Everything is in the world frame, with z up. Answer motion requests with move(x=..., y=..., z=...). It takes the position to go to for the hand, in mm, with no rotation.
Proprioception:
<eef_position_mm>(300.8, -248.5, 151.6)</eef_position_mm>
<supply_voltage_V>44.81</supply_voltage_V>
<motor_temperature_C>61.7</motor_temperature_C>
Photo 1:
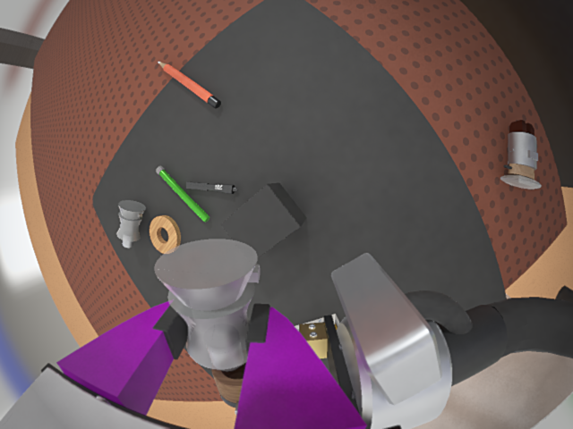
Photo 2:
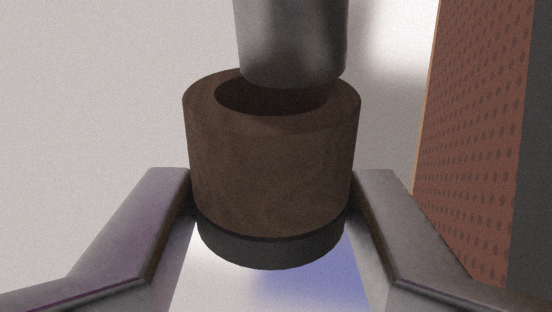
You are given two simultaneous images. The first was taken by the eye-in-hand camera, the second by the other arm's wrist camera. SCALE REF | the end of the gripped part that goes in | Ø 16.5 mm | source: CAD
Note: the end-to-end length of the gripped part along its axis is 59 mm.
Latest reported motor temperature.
61.7 C
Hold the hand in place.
move(x=300.8, y=-248.5, z=151.6)
